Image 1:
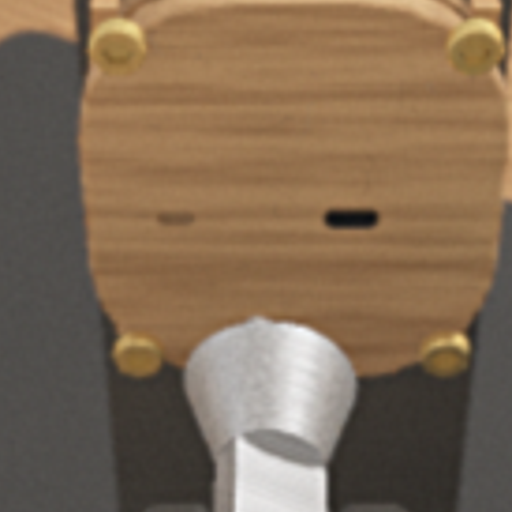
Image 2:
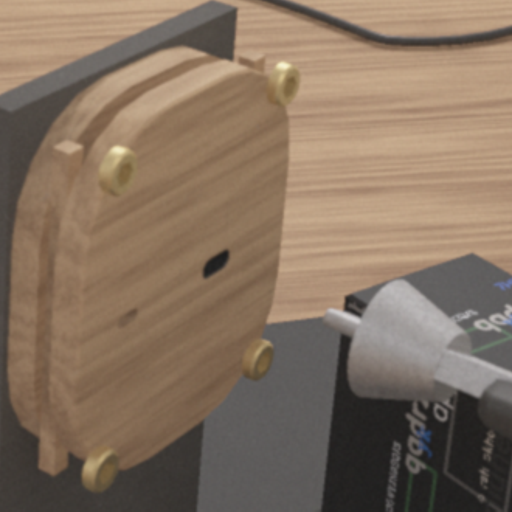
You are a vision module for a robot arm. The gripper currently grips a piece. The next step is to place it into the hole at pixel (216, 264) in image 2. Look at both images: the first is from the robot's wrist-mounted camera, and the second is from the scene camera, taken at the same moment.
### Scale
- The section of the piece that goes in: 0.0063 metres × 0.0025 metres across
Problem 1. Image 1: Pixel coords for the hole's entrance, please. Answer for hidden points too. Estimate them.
(351, 218)
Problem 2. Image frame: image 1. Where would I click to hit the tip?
(270, 332)
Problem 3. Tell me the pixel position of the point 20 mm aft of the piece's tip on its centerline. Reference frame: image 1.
(270, 484)
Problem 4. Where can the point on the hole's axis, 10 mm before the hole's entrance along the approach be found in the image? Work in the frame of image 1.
(355, 273)
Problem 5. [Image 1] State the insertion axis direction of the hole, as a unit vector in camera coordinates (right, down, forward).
[0.00, -0.55, 0.83]
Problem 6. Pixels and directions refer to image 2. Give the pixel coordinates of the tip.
(333, 318)
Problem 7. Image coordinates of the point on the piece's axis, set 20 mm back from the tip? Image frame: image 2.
(468, 374)
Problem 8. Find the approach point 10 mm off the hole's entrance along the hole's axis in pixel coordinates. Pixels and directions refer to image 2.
(274, 287)
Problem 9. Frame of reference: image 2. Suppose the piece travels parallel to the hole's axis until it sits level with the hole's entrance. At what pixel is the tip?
(178, 255)
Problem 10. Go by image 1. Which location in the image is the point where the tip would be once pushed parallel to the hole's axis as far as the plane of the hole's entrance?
(269, 183)
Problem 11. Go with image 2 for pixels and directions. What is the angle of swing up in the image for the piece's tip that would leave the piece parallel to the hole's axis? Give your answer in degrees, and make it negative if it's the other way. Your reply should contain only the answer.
0
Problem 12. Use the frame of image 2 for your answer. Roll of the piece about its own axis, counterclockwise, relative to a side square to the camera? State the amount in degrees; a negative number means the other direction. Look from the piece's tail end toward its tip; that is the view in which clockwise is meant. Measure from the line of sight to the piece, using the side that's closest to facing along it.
+3
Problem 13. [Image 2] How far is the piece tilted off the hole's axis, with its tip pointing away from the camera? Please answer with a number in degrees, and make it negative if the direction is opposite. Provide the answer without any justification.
0
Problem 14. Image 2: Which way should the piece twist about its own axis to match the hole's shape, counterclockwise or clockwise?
Counterclockwise
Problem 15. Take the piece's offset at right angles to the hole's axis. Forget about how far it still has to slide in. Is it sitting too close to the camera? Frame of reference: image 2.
Yes
